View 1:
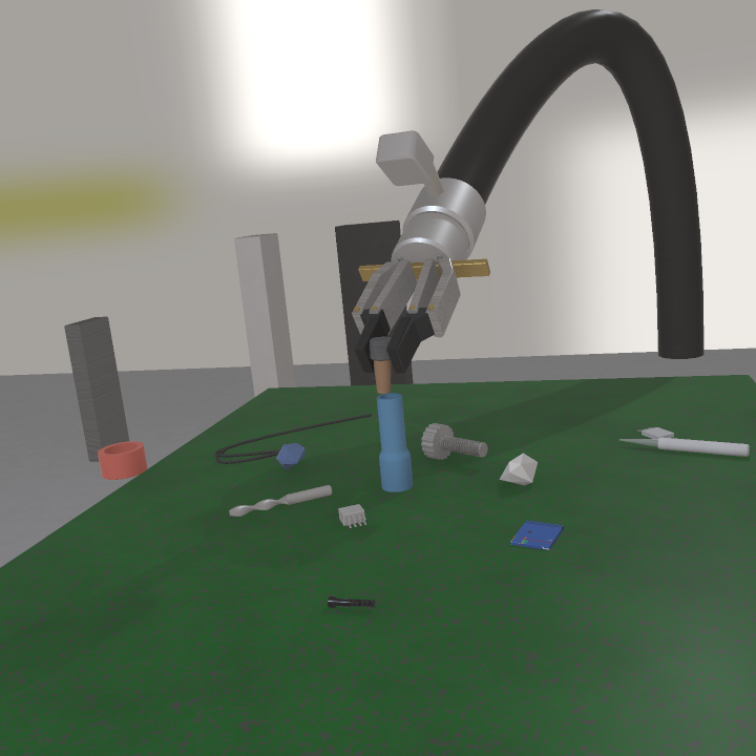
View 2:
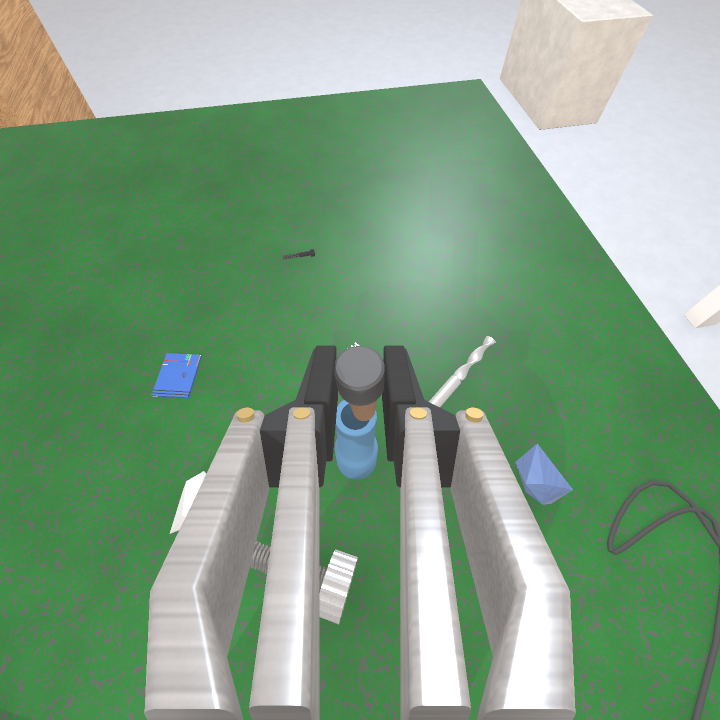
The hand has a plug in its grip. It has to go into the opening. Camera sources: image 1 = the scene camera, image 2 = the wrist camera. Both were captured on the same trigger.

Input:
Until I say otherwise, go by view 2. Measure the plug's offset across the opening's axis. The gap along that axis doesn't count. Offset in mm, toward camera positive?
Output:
-1 mm
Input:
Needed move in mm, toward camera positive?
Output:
1 mm
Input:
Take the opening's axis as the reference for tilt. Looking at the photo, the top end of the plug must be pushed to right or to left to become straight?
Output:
right
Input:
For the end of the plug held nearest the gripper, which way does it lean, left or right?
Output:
left
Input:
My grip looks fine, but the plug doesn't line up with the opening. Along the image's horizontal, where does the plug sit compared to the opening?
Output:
To the right of it.
